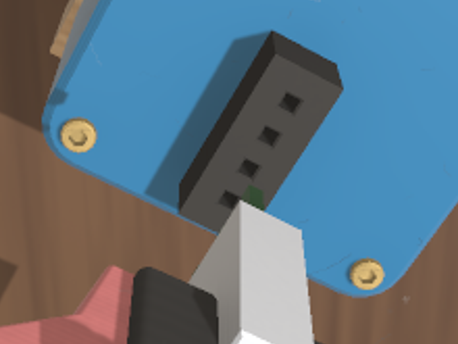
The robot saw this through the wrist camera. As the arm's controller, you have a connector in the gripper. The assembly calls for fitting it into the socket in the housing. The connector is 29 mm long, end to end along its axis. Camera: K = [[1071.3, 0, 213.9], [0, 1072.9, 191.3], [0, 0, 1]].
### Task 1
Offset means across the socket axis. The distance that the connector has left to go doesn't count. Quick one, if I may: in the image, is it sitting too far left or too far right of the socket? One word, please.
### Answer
left
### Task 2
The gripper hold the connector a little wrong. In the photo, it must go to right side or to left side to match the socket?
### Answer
Right side
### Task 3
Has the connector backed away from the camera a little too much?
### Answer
No
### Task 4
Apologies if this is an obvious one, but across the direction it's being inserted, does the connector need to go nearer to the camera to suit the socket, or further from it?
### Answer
further
